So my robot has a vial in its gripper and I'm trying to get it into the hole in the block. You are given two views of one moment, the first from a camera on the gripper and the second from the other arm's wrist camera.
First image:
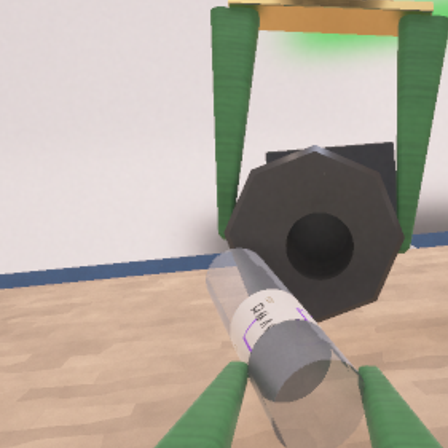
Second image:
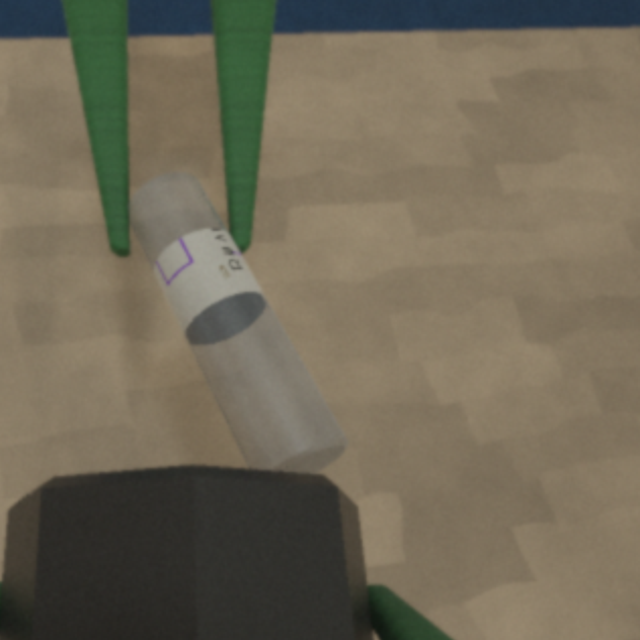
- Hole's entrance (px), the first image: x=319, y=246
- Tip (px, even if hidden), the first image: x=236, y=277
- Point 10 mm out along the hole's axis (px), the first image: x=319, y=251
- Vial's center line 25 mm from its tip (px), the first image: x=252, y=303
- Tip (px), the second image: x=304, y=468
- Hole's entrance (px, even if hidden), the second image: x=170, y=499
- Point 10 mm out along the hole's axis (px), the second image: x=170, y=452
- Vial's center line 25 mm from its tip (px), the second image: x=256, y=377
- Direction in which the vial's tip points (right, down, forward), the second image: [0.38, 0.79, -0.48]
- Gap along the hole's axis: 8.5 mm
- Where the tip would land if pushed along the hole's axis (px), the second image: x=308, y=506
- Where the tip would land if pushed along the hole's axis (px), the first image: x=239, y=272
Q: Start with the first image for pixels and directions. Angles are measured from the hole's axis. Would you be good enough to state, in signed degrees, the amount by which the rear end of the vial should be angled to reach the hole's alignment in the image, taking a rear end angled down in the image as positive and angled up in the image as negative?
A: -7.3°
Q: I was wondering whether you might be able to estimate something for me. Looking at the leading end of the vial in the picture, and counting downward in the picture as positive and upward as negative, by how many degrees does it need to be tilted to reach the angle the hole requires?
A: +7.3°
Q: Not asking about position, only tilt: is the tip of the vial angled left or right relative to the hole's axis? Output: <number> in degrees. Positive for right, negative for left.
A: -21.6
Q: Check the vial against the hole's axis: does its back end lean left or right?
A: Right
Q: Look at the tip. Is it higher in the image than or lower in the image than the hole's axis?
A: Lower
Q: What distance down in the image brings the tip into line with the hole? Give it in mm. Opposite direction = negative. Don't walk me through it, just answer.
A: -10.5
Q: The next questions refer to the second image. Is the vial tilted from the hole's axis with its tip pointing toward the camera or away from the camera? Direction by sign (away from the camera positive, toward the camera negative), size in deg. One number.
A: -4.6
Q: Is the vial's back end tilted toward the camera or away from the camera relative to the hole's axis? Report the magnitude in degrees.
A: 4.6° away
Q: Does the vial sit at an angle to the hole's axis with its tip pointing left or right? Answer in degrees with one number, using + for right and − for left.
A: 22.4
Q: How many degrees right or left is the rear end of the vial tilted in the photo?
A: 22.4° left.
